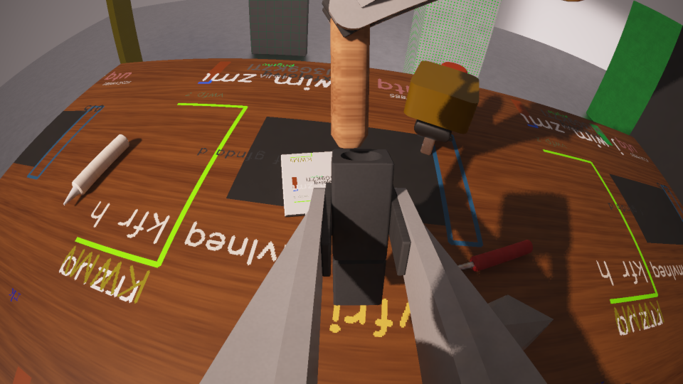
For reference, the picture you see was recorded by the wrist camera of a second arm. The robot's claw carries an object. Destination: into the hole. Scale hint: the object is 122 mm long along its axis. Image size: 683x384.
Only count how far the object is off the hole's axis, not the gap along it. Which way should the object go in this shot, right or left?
It should go right.

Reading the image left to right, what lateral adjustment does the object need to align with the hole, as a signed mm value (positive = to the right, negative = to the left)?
+4.0 mm

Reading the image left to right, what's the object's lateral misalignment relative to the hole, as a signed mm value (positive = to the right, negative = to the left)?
-4.0 mm
